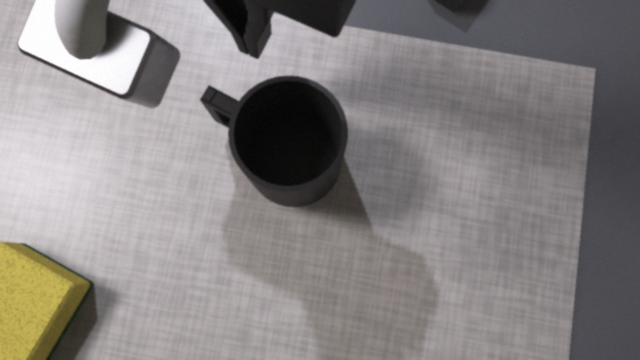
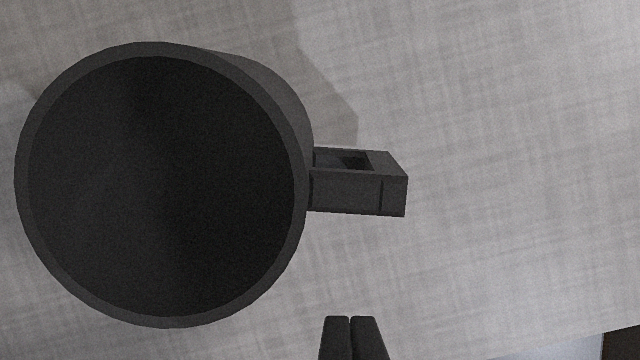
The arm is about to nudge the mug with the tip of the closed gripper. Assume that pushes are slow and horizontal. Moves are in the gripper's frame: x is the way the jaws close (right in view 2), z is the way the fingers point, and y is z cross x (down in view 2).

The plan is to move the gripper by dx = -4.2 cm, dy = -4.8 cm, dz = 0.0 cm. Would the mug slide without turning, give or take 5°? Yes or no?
Yes
